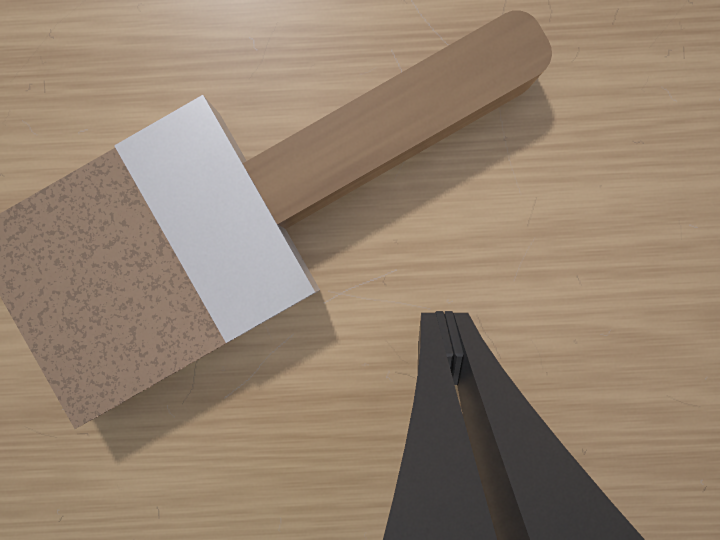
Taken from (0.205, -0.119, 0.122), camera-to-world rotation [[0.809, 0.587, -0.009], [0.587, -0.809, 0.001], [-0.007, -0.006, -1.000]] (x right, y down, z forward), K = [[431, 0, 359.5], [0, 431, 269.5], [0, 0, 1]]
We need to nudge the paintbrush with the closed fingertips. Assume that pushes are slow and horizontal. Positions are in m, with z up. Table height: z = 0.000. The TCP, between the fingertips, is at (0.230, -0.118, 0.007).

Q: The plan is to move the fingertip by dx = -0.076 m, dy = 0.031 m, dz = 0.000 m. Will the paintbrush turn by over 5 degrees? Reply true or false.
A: true
